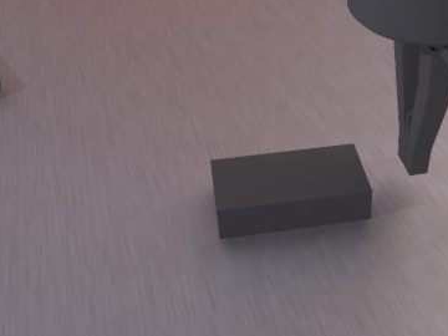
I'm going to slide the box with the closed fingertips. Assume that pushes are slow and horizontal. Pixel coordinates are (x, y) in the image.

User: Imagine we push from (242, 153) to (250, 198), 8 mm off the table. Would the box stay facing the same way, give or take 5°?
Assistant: No.
